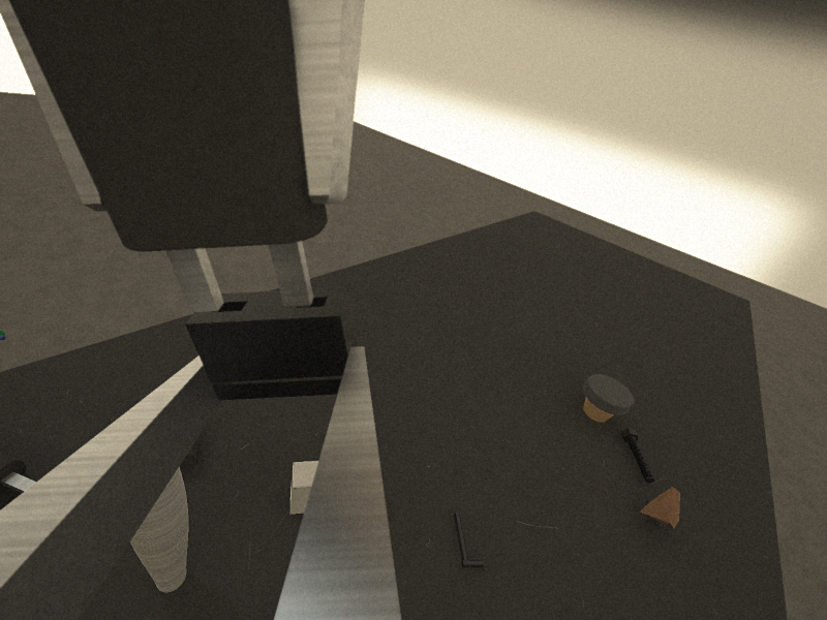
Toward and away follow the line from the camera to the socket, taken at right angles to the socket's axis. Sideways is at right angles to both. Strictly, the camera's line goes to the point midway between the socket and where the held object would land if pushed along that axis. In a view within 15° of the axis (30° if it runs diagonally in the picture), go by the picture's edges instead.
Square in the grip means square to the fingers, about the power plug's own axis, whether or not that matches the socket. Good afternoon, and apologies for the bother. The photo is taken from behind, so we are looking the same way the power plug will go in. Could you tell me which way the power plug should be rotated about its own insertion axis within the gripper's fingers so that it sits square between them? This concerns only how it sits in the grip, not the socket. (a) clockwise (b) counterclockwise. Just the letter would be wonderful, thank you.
a
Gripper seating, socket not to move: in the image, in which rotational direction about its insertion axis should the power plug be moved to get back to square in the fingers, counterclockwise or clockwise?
Clockwise
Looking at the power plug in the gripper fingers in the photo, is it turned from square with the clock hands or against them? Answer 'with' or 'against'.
against
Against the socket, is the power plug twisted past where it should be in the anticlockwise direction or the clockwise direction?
anticlockwise
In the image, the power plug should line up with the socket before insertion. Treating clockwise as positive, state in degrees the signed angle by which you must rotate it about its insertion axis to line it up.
+2°
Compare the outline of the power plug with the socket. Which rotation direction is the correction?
Clockwise
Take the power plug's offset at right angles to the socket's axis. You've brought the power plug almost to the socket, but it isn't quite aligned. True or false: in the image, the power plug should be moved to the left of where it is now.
False
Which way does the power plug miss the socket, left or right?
left
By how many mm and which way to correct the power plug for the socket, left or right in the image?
4 mm right
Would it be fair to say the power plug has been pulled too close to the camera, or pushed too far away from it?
pulled
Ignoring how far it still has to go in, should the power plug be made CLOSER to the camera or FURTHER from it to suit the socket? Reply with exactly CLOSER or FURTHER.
FURTHER
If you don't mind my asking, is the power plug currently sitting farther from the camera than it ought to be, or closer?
closer
